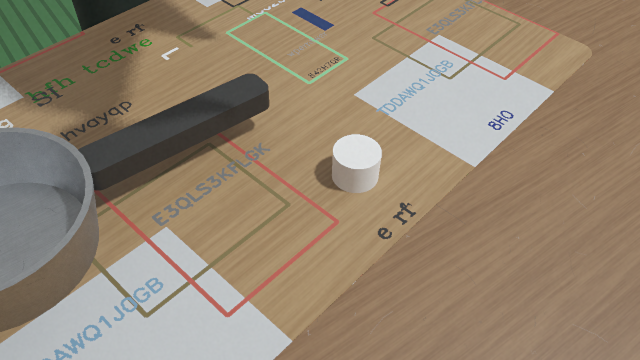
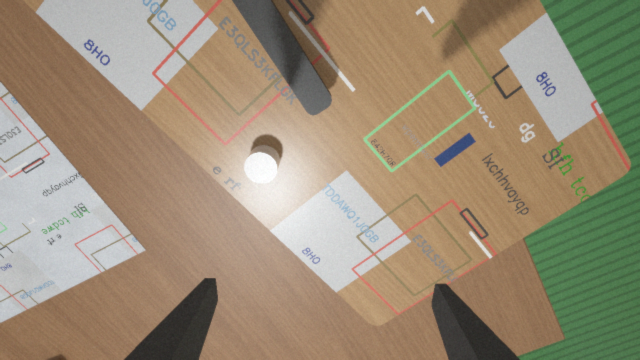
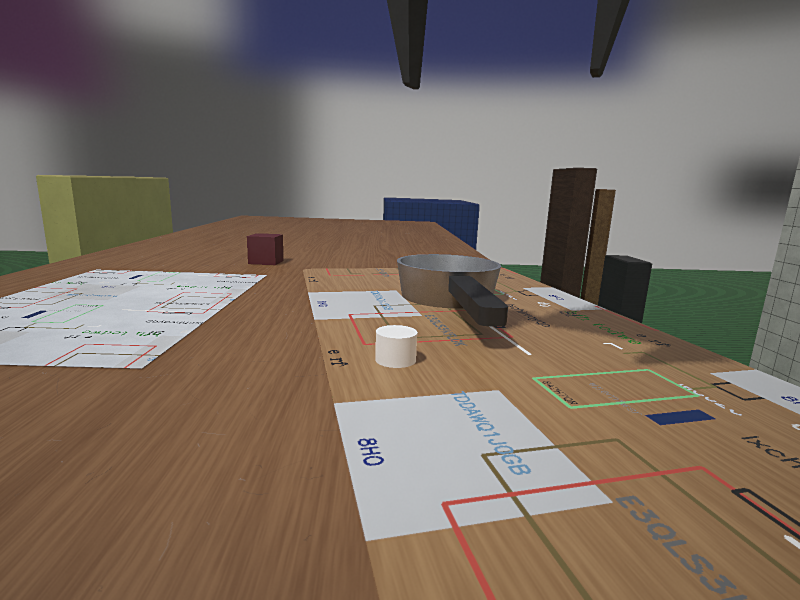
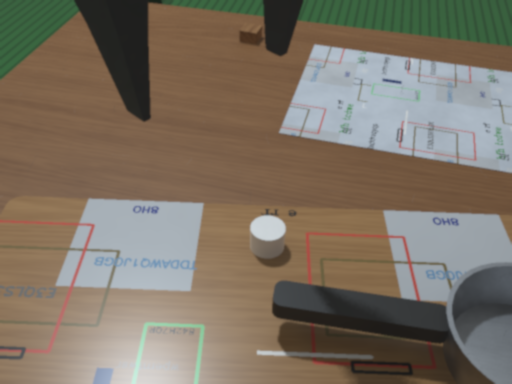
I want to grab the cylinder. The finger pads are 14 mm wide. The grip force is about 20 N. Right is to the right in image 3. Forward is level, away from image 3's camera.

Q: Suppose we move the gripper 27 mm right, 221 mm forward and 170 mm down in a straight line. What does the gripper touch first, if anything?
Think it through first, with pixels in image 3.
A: Path of the gripper's tip: [495, 81] to [465, 292]
Height above the table: 173 mm to 3 mm
After 279 mm, a finger hits the pan at [421, 255].
Answer: The pan
